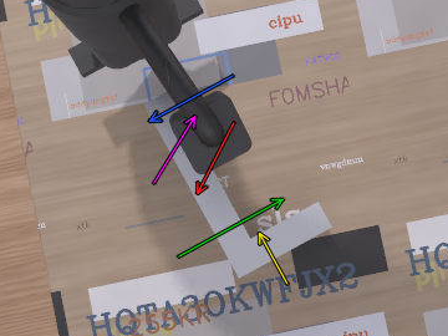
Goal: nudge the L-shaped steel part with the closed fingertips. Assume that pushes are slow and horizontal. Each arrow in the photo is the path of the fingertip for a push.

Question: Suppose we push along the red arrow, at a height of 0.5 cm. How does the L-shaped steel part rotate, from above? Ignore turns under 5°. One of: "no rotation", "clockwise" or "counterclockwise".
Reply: counterclockwise
